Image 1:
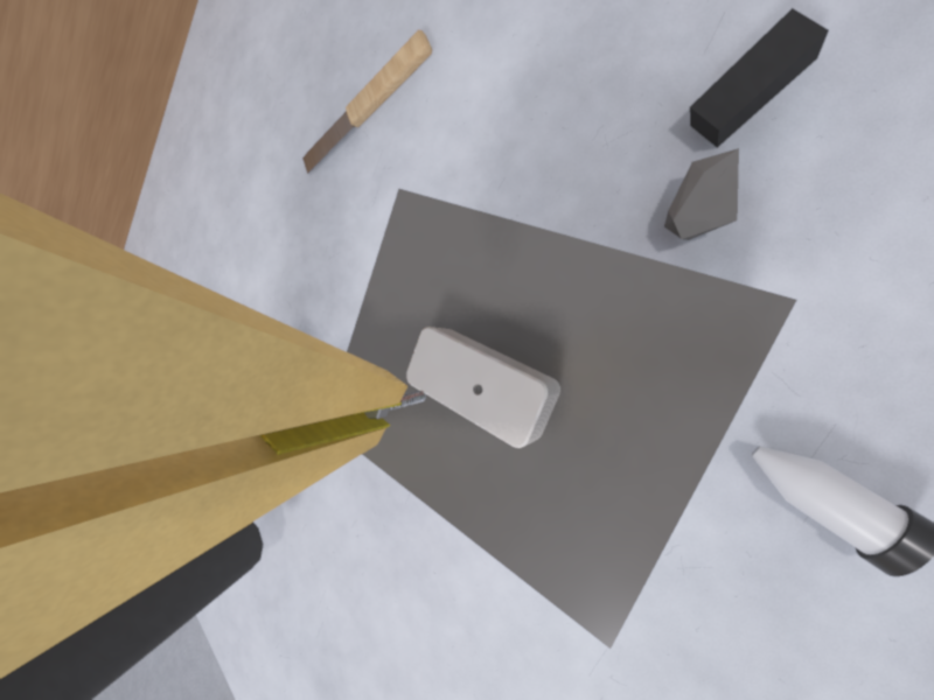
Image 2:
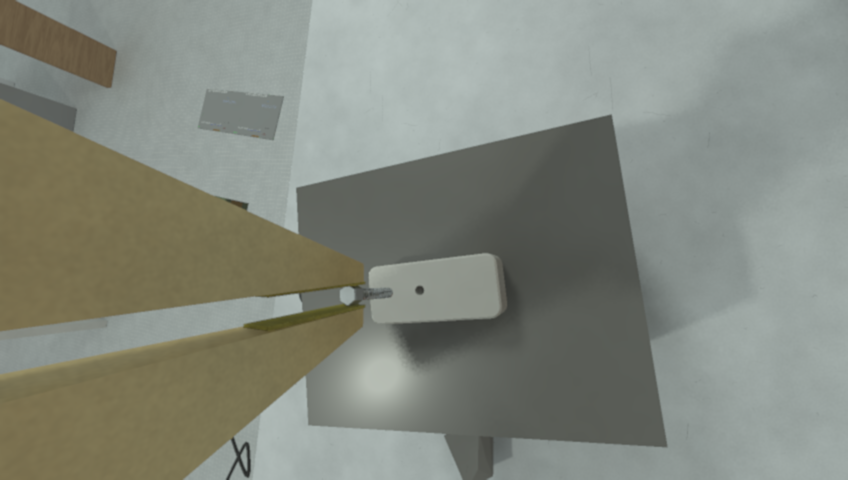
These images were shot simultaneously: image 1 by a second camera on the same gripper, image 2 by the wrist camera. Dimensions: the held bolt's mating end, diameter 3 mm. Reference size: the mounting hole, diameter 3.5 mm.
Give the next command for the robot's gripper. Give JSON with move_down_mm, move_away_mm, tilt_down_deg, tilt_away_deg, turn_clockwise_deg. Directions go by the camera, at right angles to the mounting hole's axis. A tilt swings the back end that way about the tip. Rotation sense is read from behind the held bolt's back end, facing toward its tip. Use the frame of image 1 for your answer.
{"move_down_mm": 0.4, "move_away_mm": -1.6, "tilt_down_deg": -4, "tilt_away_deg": 2, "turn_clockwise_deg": 0}

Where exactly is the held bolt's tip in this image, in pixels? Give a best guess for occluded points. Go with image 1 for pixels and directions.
(421, 395)

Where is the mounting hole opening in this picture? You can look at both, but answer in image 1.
(477, 389)

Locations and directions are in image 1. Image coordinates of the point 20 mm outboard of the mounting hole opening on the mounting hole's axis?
(441, 394)

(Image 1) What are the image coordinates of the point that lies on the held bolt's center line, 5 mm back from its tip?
(409, 398)

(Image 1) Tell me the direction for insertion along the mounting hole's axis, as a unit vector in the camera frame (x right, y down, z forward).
[0.51, 0.02, 0.86]

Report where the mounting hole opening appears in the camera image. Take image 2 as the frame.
(419, 290)

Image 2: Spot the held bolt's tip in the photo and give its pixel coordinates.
(388, 292)

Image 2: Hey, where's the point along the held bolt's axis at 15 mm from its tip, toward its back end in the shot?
(356, 294)

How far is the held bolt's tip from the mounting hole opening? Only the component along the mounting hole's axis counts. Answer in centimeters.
2.7 cm

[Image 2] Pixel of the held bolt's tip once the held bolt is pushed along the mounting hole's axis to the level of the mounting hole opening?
(423, 288)

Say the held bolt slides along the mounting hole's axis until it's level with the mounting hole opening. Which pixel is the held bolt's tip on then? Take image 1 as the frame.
(473, 388)

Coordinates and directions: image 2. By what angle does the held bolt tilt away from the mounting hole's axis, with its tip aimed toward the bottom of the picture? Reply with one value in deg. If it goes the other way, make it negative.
2

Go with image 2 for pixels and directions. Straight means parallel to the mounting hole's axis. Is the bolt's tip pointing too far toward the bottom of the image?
Yes
